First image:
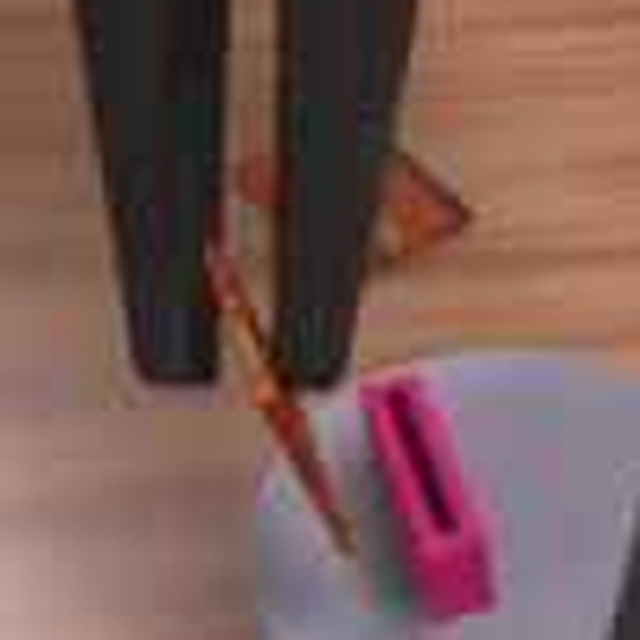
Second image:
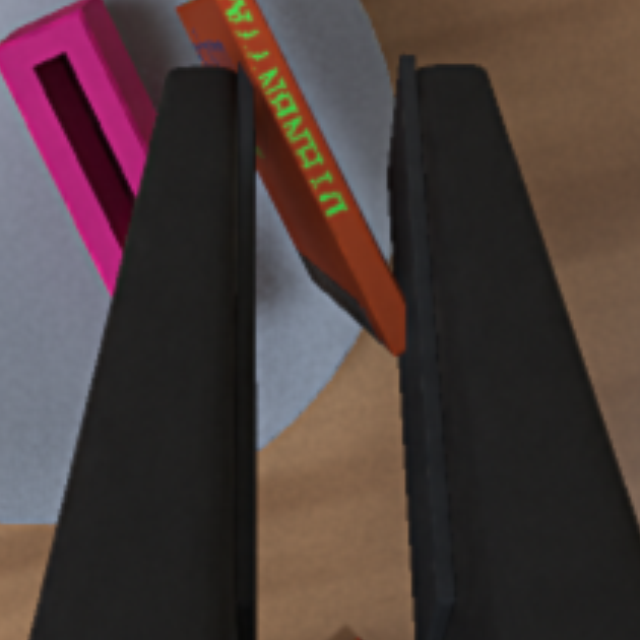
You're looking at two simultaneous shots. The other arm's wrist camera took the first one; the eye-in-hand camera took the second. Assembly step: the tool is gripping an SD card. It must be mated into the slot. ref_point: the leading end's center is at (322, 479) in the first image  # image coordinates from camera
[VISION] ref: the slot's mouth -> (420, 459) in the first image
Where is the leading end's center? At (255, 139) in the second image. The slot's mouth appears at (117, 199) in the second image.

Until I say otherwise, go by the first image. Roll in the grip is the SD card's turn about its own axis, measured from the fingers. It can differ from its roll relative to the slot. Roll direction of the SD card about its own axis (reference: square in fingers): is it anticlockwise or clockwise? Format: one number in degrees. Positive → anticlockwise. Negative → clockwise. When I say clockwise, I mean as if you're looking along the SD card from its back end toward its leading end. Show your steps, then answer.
Across its leading end, its midline runs from (313, 483) to (330, 476)
Square in the fingers, that would run from (313, 480) to (330, 479)
So it's rolled about 26° anticlockwise
Answer: 26

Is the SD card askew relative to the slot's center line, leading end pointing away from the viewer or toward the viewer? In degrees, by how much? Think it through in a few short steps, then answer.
Leading end at (322, 479)
30 mm back along its center line: (241, 329)
If it were straight, that would be at (283, 301)
The difference has a component of 18.2 px toward the viewer
At about 6.46 px/mm, that's 18.2 / 6.46 = 2.8 mm
Its back end leans asin(2.8 / 30) = 5° that way, so its leading end points away from the viewer
Answer: Away, 5°

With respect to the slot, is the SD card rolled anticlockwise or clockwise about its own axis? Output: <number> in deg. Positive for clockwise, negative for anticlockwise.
-2

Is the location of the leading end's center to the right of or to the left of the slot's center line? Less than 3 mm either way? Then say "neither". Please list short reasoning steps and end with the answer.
Leading end at (322, 479), slot at (420, 459)
Gap along the axis ≈ 1.1 mm
Pushed straight in, it lands at (323, 485)
Its miss has a component of 100.4 px to the left
Scale that way ≈ 8.35 px/mm
Offset = 100.4 / 8.35 = 12.0 mm
Answer: Left

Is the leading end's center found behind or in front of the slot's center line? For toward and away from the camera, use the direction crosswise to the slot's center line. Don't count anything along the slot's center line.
In front

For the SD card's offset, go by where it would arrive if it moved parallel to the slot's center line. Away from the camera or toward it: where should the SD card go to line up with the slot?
Away from it

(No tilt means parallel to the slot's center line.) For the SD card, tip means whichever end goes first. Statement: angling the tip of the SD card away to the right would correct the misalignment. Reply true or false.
false

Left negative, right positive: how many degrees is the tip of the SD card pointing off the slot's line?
9°

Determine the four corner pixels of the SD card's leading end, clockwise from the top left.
(285, 411), (302, 404), (360, 552), (343, 559)

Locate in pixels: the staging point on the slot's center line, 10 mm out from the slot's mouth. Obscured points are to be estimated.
(412, 404)

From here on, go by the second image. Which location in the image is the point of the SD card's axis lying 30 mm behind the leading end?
(315, 166)

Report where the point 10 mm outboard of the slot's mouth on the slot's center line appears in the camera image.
(104, 231)

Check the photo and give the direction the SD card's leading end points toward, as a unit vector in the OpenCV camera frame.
[-0.14, -0.03, 0.99]

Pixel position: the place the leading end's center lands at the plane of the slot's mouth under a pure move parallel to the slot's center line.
(255, 136)
